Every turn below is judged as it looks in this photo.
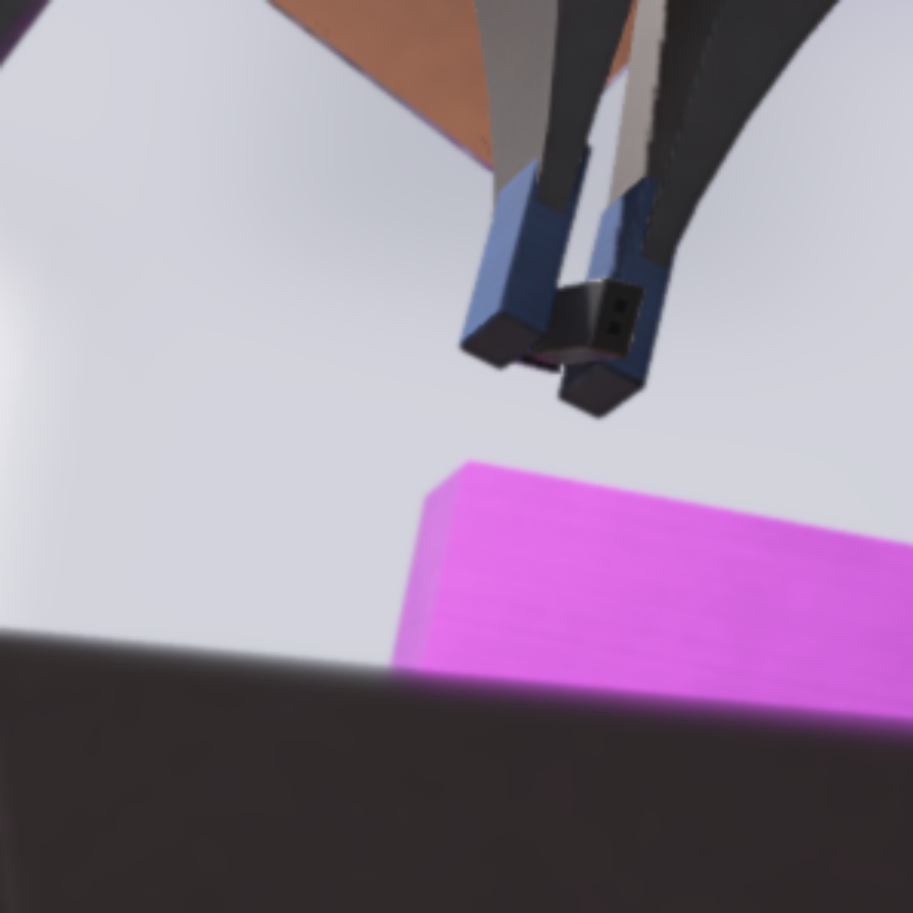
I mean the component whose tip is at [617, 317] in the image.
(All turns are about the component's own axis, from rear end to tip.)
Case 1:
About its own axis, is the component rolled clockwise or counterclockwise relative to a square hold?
counterclockwise
